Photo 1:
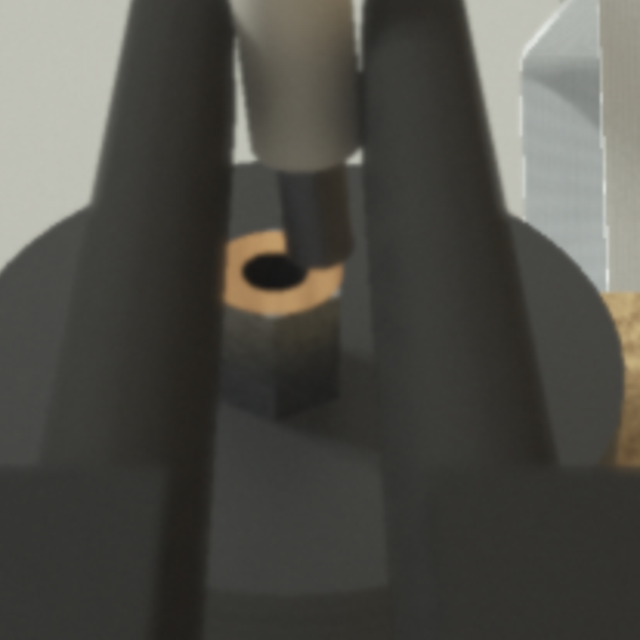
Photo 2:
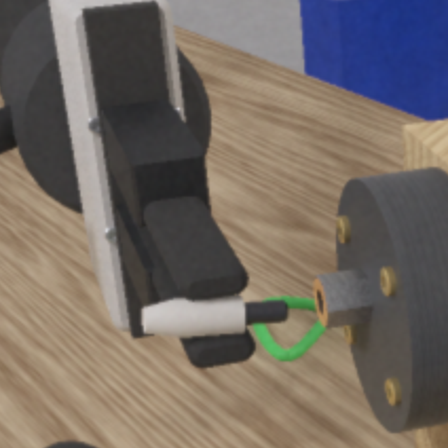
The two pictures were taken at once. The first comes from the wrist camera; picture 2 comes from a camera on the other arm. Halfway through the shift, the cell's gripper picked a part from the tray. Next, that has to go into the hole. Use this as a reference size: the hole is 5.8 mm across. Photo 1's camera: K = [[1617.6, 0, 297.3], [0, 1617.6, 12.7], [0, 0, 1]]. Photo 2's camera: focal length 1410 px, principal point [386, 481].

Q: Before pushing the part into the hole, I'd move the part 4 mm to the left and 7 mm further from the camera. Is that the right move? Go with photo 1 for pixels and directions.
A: No. Tilt the part's back end 6° to the right, pivoting on its tip. Then make that move, and guide it straight in.
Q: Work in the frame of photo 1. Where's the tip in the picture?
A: [320, 256]
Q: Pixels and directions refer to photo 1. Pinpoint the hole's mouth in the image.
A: [274, 271]
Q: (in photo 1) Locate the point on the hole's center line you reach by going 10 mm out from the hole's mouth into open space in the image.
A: [274, 173]
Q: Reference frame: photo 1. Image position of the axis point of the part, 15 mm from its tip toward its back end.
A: [302, 94]
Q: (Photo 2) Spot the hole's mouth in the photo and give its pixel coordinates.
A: [320, 302]
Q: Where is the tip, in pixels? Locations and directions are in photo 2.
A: [286, 310]
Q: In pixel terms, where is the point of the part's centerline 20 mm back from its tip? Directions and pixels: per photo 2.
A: [203, 316]
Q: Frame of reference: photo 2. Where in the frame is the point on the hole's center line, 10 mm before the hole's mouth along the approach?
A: [279, 309]
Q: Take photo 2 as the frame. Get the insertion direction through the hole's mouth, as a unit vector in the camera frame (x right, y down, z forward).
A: [0.95, -0.19, 0.24]
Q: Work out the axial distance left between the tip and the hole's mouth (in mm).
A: 7
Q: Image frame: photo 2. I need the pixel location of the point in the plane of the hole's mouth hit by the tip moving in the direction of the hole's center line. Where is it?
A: [314, 306]
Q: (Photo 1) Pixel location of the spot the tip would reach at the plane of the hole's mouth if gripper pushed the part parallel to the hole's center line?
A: [320, 323]
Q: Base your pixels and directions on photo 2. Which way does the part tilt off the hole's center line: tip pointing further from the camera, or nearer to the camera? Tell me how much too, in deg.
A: 2° further
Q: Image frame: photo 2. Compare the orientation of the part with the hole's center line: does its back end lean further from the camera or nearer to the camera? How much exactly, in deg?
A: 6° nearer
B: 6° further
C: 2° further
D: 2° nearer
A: D
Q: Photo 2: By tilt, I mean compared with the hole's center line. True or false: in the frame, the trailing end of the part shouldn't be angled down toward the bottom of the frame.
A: False
